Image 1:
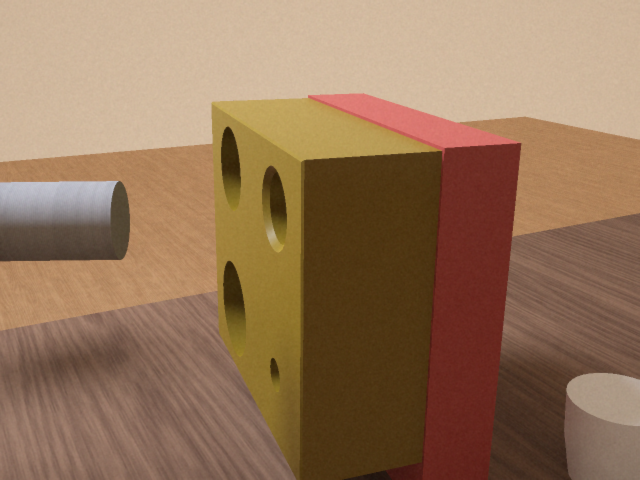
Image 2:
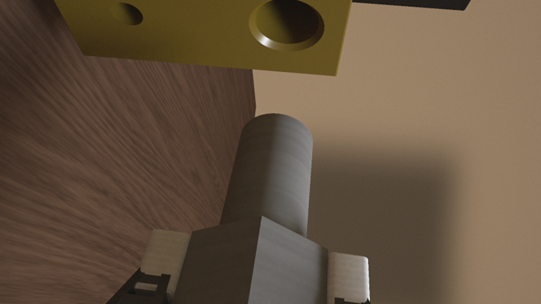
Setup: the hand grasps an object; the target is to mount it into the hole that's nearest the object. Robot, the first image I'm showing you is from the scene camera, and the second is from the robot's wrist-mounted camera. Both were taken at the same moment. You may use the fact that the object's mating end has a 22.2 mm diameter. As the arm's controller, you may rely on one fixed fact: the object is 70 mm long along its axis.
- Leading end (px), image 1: [120, 220]
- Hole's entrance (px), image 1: [273, 209]
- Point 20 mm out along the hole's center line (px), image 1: [208, 214]
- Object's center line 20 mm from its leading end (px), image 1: [49, 221]
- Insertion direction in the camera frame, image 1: [0.94, -0.10, 0.33]
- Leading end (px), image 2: [276, 141]
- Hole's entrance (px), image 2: [286, 26]
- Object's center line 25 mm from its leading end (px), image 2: [266, 204]
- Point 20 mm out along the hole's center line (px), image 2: [281, 72]
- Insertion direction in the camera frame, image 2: [0.10, -0.88, 0.46]
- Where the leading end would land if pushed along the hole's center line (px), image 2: [288, 28]
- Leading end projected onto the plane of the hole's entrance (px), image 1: [274, 207]
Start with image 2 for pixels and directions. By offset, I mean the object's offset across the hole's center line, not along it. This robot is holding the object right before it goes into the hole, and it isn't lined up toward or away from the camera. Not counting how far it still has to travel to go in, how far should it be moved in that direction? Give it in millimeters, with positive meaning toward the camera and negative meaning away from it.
+0.9 mm
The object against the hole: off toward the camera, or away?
away
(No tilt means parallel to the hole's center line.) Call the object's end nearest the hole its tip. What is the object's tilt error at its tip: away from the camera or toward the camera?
The tip is off by 18.5° away from the camera.
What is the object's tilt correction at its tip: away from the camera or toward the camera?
The tip needs 18.5° toward the camera.
